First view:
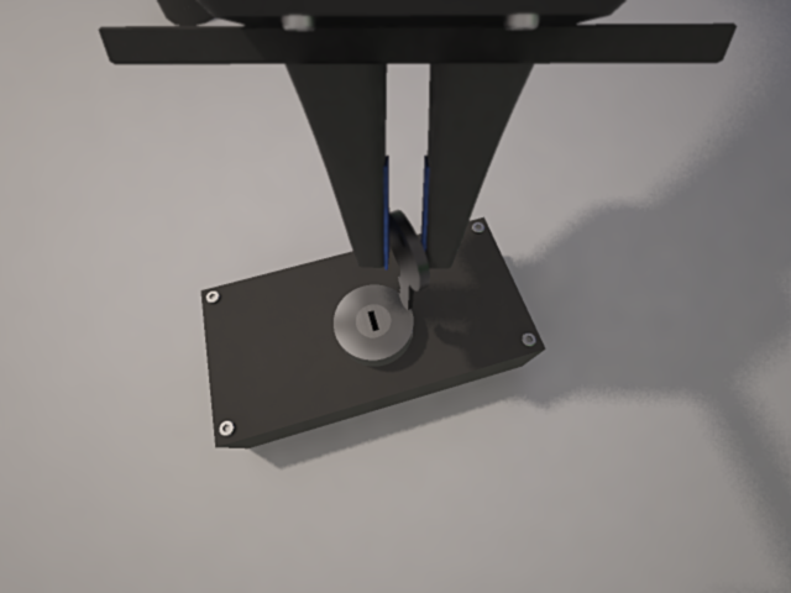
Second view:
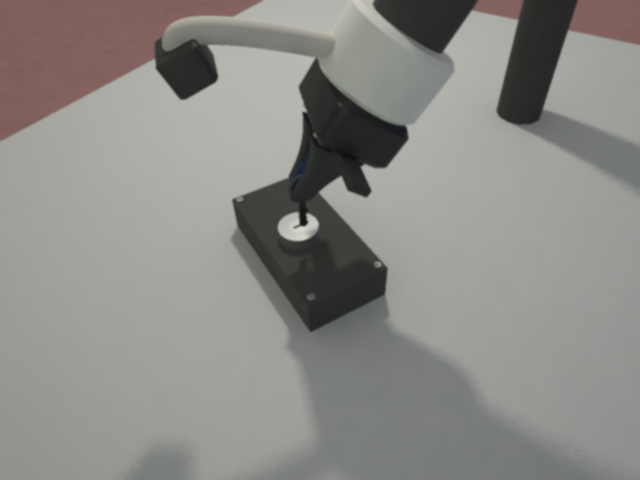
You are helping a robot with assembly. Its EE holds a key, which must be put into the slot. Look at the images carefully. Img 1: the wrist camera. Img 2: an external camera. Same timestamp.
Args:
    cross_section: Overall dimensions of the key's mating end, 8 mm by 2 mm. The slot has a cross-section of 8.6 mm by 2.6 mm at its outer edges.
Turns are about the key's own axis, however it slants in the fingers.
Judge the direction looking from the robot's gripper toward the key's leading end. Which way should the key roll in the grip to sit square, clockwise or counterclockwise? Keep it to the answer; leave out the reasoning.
clockwise
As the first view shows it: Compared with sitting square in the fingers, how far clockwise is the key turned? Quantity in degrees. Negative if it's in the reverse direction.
-27
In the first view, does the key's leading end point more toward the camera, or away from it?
away
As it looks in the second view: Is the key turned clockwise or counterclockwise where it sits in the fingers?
counterclockwise
